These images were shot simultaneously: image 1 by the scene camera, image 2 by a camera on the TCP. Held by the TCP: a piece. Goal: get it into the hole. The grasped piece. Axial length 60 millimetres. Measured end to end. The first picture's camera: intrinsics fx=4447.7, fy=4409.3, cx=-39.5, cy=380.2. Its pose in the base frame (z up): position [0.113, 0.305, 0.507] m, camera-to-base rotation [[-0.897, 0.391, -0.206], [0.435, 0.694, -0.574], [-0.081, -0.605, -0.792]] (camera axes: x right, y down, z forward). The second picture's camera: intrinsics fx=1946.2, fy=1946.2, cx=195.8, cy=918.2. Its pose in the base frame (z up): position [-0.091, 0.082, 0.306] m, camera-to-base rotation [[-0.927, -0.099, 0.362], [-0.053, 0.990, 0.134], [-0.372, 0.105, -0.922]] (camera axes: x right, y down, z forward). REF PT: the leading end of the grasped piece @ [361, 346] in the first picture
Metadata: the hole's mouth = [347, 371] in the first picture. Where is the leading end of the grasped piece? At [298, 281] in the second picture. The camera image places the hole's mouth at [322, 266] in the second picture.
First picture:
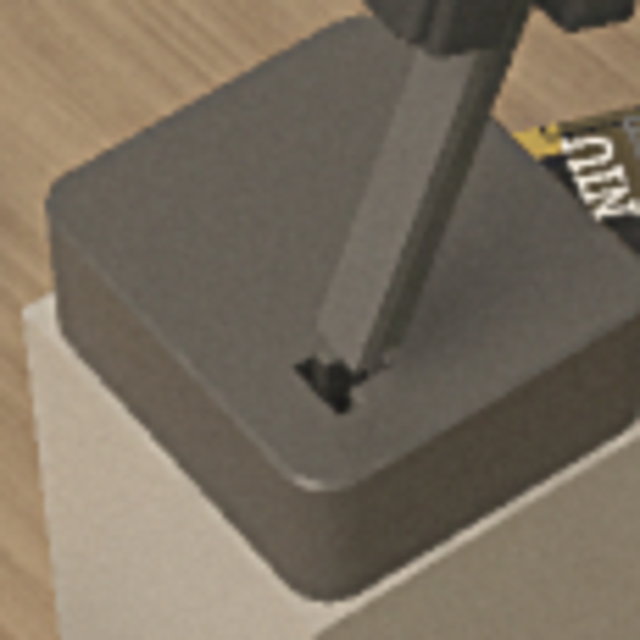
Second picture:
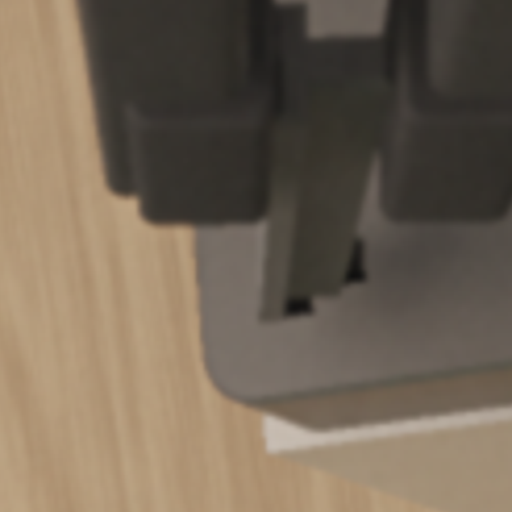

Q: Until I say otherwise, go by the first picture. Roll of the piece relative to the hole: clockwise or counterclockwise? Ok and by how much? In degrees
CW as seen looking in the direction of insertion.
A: Clockwise, 3.8°
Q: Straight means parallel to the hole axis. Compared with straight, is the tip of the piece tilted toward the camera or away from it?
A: The tip is tilted 12.4° toward the camera.
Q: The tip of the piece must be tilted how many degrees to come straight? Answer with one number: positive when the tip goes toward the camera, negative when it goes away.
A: -12.4°
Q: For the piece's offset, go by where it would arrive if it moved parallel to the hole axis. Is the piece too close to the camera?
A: Yes.
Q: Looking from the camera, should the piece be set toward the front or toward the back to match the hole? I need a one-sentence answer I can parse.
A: It should be set toward the back.
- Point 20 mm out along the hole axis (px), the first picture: [345, 258]
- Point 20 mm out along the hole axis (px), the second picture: [252, 220]
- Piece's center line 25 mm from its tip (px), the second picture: [309, 209]
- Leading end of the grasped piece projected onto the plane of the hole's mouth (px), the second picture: [323, 296]
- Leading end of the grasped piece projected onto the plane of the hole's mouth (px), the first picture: [362, 388]
